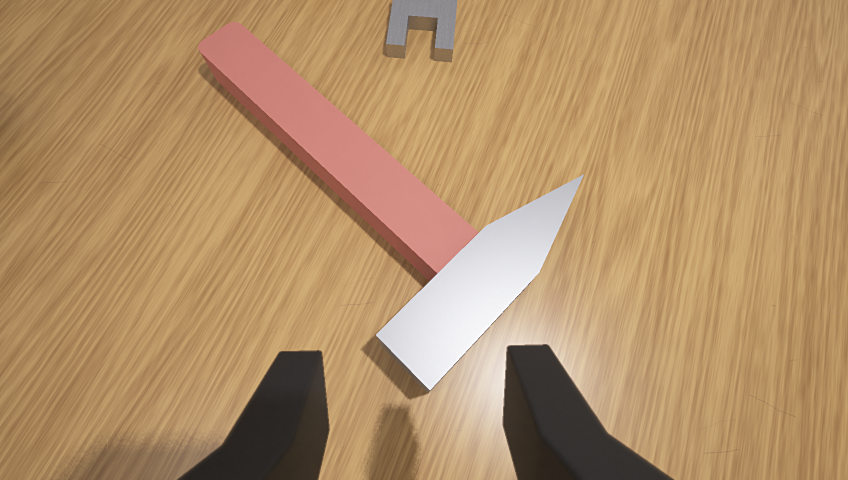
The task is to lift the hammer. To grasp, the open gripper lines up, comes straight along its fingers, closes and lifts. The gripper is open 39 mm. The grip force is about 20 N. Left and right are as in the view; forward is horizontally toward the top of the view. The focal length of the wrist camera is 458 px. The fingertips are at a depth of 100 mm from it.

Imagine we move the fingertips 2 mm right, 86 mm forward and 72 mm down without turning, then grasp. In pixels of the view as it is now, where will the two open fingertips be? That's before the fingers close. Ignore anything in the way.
(377, 190) and (467, 188)

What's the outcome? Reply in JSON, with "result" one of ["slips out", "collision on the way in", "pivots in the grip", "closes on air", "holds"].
{"result": "closes on air"}
